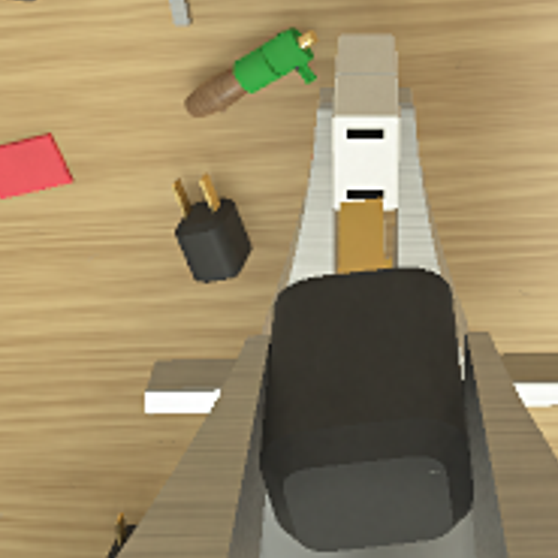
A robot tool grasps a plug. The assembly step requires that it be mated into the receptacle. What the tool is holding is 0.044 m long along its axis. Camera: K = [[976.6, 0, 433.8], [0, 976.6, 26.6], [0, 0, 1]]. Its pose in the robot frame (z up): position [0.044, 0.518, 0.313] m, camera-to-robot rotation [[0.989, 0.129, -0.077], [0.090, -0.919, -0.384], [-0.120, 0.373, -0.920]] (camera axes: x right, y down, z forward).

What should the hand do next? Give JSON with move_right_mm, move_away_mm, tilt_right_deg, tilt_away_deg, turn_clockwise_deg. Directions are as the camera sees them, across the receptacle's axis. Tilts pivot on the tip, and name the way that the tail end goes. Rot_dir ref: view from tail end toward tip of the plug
{"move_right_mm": -0.3, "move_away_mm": 4.9, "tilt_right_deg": -1, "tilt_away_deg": -10, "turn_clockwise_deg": 7}

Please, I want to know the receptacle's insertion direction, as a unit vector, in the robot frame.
[-0.18, 0.00, -0.98]

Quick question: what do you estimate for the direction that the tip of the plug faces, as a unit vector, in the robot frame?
[-0.20, 0.17, -0.97]

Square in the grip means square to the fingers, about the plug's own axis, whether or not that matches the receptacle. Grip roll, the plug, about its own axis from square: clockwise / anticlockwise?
Anticlockwise

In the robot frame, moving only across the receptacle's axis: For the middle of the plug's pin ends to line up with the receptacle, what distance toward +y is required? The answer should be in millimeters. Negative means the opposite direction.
-4.9

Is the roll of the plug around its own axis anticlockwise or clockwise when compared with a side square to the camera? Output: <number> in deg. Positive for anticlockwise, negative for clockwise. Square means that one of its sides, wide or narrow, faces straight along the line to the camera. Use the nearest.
7

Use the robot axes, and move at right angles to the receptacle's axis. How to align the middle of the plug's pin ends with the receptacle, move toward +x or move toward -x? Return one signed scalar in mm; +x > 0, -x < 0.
-0.1

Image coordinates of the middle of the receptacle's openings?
[365, 164]

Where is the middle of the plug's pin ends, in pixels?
[367, 232]

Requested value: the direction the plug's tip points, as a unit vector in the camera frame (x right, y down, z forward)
[-0.07, -0.54, 0.84]

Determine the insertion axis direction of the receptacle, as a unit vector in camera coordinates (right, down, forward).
[-0.06, -0.39, 0.92]

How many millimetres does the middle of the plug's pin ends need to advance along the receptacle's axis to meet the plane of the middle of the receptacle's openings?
28.2 mm

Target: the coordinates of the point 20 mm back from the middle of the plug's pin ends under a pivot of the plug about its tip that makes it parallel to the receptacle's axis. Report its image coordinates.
[366, 319]

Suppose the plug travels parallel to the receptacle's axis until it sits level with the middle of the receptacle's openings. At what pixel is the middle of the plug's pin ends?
[367, 141]
